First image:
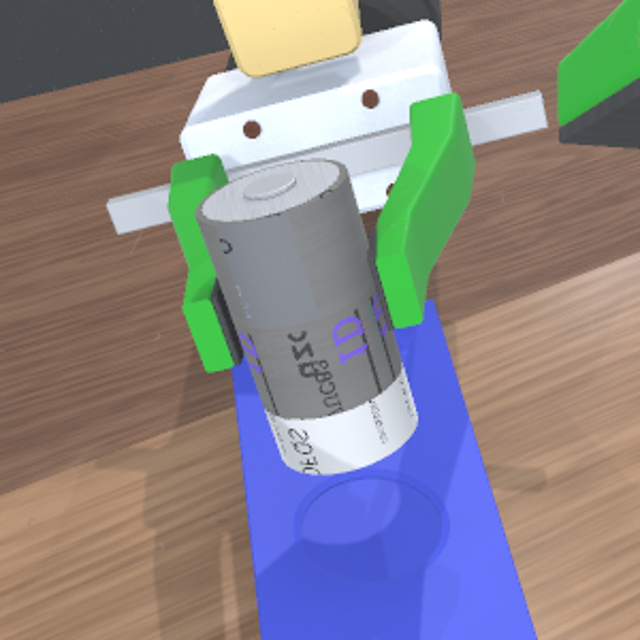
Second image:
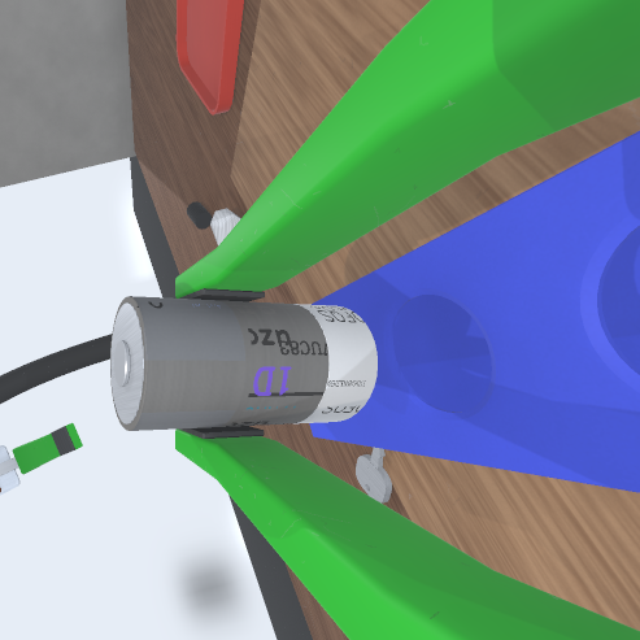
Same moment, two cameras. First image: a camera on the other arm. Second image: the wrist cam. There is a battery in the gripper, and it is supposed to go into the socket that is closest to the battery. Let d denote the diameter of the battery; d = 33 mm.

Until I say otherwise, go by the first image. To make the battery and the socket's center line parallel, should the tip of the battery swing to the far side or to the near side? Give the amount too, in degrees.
far side, 14°
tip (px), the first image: (349,435)
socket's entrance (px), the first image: (371,524)
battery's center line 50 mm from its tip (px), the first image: (286,238)
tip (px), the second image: (329,363)
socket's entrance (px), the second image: (430,354)
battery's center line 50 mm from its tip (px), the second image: (166,363)
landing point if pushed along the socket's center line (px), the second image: (429,338)
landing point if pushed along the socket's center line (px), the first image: (352,522)
